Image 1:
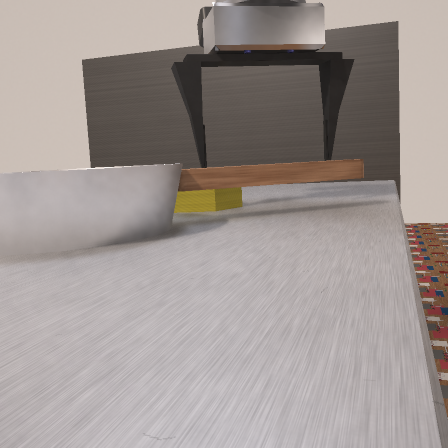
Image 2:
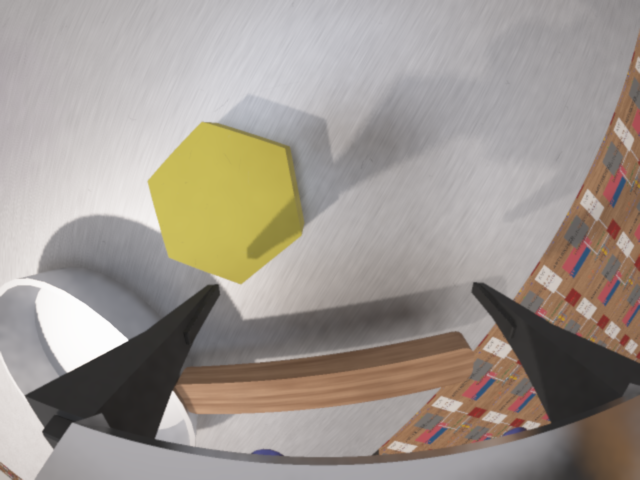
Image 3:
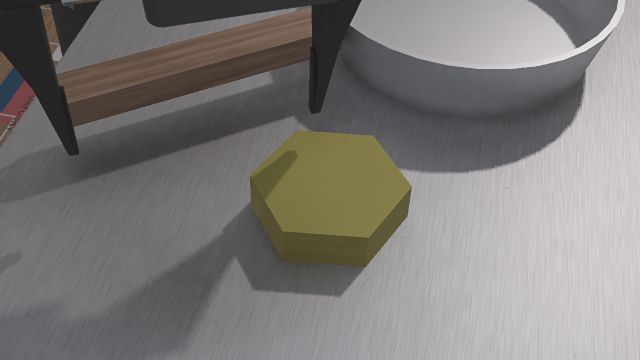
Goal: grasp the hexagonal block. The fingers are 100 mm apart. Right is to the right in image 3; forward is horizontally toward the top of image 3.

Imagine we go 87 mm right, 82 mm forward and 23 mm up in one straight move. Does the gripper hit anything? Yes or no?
No
